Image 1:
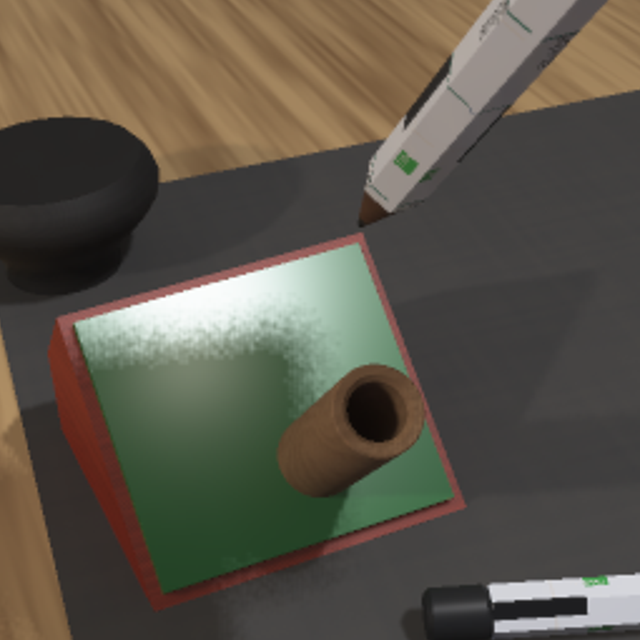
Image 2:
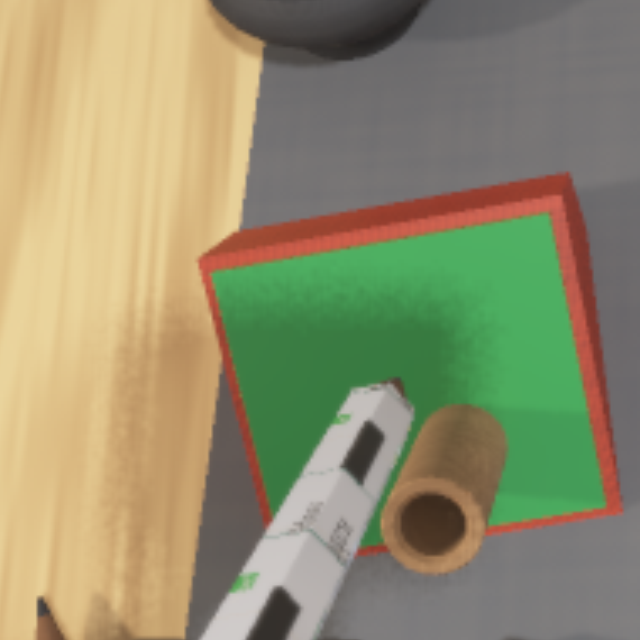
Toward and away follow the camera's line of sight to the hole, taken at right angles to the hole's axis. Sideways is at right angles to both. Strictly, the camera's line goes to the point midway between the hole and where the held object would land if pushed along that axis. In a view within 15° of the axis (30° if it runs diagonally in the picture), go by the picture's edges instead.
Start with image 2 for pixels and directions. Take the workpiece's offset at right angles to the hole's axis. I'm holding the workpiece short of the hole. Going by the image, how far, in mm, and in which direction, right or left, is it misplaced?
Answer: 14.4 mm, left
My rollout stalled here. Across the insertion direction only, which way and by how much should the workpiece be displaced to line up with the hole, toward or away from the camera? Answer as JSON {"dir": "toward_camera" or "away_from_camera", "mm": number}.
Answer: {"dir": "away_from_camera", "mm": 25.5}
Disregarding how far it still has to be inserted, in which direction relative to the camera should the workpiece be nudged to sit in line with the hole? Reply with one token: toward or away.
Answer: away
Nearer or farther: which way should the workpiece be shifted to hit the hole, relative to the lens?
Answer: Farther
